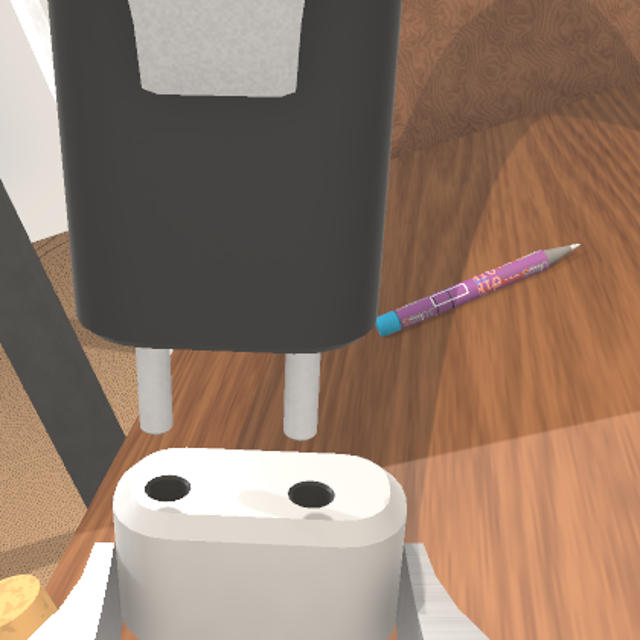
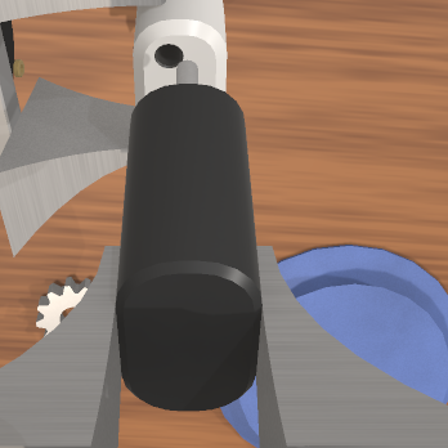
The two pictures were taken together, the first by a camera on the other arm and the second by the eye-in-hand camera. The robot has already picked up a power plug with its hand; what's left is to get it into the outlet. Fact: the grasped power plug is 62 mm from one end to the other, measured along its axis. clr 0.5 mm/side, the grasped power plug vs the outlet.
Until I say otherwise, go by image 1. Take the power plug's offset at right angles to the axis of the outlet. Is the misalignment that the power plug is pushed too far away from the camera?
Yes
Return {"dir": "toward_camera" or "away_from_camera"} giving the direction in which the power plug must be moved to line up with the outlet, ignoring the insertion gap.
{"dir": "toward_camera"}
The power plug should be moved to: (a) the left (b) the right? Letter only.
b
